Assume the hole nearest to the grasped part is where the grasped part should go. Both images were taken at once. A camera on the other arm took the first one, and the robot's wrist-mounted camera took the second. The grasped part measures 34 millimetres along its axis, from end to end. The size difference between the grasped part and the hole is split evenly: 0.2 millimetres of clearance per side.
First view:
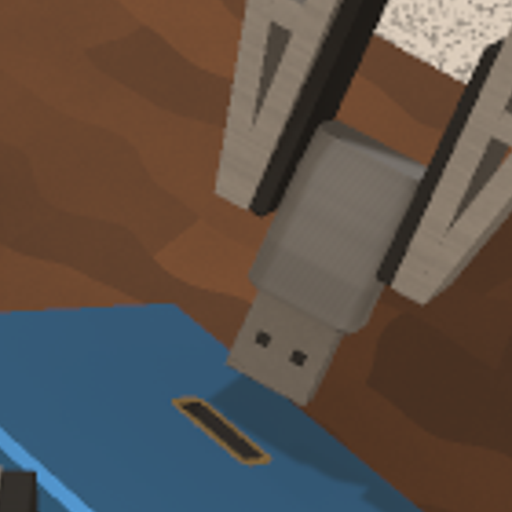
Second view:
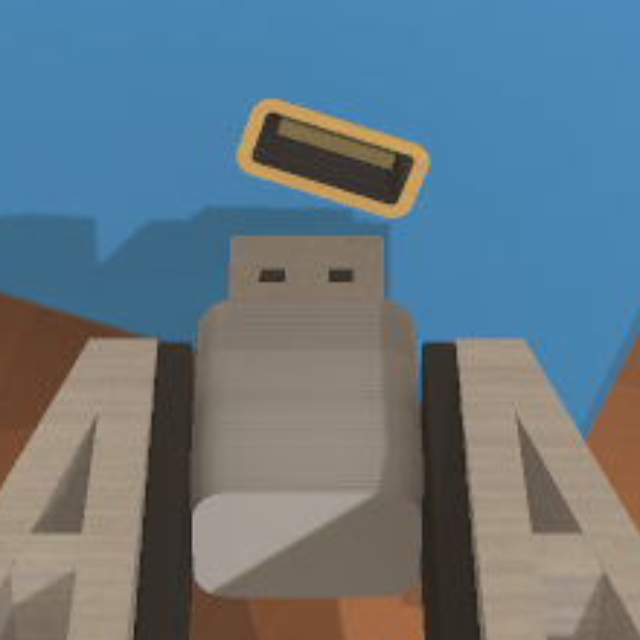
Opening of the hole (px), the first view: (221, 430)
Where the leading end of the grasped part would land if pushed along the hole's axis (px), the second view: (313, 207)
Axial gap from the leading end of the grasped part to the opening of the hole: 7.5 mm

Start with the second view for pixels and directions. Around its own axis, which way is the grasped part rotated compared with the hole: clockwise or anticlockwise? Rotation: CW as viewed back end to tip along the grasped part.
Anticlockwise

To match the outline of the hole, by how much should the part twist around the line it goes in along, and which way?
Clockwise, 18°.
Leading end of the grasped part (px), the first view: (268, 382)
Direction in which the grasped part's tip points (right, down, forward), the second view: [0.00, -0.60, 0.80]
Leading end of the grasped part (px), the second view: (306, 257)
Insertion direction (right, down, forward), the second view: [0.07, -0.58, 0.81]
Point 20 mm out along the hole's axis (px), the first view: (291, 305)
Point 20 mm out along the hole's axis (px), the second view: (315, 298)
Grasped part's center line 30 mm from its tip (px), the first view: (362, 181)
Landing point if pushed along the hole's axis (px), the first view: (242, 428)

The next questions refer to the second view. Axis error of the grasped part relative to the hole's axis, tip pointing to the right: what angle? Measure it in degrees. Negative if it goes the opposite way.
-4

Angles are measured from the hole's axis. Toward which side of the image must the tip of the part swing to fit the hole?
Right
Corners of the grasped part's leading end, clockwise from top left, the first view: (223, 364), (234, 357), (312, 400), (302, 407)
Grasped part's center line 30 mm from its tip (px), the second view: (306, 503)
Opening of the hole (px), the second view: (332, 159)

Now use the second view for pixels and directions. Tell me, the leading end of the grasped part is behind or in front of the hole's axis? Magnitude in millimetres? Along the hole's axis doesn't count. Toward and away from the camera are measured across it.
Behind, 4.8 mm

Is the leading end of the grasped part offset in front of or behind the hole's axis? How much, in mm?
Behind, 4.8 mm
